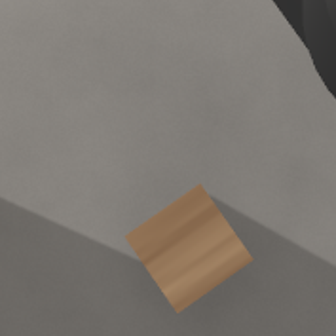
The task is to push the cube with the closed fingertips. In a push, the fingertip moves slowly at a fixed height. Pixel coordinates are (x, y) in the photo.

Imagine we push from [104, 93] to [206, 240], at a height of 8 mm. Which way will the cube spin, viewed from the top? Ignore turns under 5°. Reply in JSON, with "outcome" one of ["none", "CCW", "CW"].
{"outcome": "CW"}
